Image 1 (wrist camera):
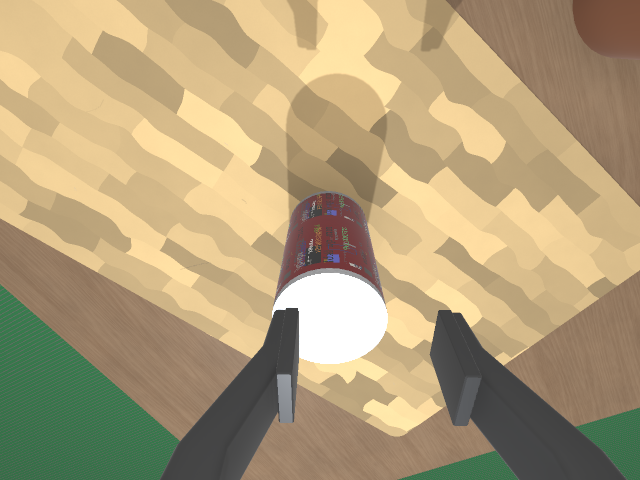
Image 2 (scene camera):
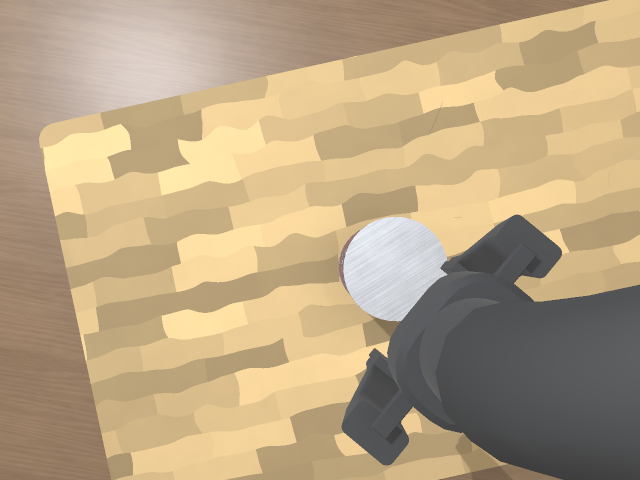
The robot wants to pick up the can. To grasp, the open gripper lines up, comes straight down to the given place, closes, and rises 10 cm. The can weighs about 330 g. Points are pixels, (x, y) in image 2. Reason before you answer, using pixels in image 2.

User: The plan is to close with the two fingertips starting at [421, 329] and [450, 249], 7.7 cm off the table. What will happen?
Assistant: Way in: clear.
The fingers overlap it by 4.5 cm from their tips.
They meet a corner or a slope.
That's too steep for friction to hold.
Answer: It slips out as the fingers close.
